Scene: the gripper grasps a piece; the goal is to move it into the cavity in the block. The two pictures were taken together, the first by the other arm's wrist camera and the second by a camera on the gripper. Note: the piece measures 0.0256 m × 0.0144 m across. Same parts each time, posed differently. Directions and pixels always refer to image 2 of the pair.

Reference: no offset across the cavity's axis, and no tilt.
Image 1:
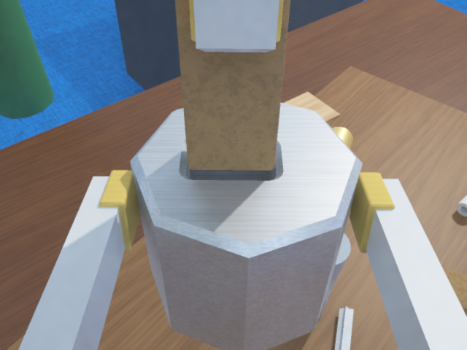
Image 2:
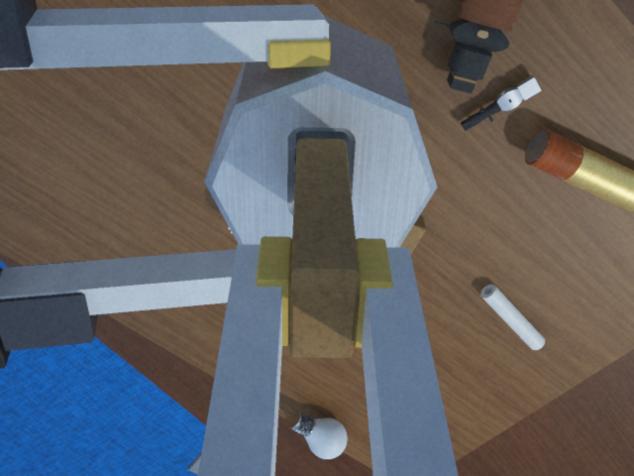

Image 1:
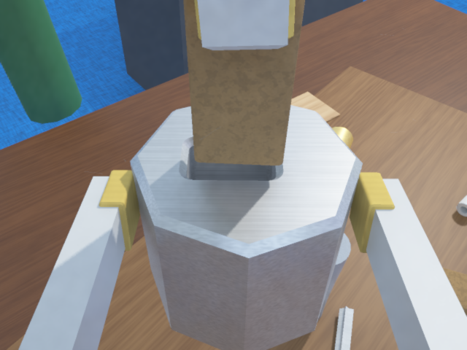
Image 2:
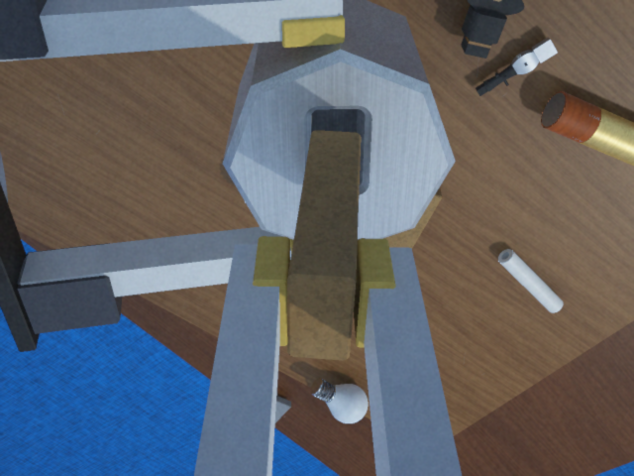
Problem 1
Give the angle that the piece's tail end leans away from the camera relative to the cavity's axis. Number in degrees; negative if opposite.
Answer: 0
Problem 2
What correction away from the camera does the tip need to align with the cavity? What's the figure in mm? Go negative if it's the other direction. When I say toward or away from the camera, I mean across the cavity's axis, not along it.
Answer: -2.3
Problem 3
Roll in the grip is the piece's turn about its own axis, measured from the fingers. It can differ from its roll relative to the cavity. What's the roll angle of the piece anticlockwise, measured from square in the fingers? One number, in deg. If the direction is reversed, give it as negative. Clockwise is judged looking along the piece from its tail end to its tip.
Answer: 0
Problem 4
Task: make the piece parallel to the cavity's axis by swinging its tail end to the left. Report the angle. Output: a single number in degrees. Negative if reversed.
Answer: -4
